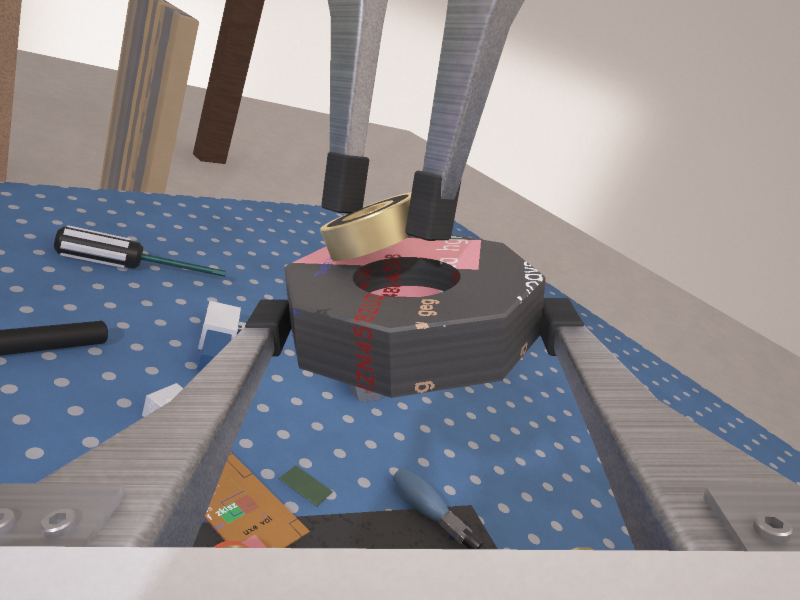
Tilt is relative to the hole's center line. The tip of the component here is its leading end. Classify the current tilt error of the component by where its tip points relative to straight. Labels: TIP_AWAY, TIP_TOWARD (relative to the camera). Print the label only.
TIP_TOWARD
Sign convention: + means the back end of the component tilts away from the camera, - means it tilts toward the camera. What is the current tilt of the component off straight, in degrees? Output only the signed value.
+9
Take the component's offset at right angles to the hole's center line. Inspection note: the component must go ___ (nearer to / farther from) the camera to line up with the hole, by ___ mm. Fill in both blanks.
Nearer to, 10.0 mm
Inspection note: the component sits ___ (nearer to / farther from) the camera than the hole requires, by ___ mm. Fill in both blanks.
Farther from, 10.0 mm
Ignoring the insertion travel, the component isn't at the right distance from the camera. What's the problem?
It's too far from the camera.
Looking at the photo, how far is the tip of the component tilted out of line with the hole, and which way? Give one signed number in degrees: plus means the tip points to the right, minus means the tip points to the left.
19°
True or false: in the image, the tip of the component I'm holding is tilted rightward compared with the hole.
True
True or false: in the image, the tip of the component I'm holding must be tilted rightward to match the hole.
False
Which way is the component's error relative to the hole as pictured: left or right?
Left
